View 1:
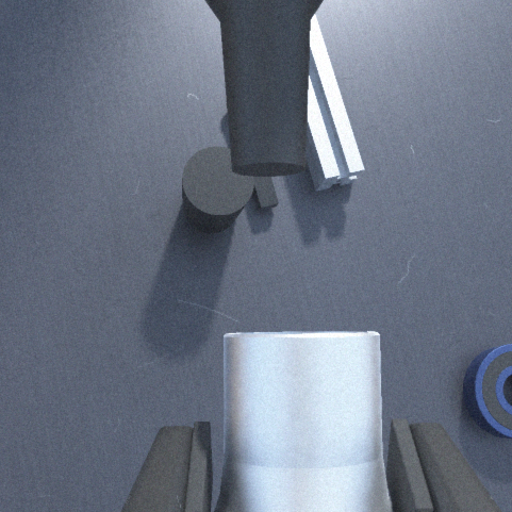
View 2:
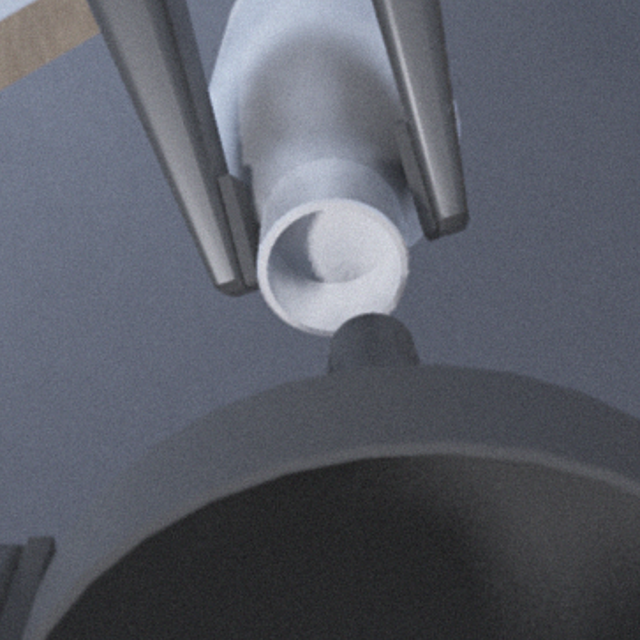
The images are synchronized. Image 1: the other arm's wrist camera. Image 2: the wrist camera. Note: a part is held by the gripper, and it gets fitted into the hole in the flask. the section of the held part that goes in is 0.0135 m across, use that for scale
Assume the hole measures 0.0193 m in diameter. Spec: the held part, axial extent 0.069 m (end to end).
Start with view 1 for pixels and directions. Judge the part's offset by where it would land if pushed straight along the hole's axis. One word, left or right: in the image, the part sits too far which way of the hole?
left

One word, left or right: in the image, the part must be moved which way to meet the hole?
right

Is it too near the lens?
No

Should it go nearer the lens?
Yes

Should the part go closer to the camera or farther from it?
Closer
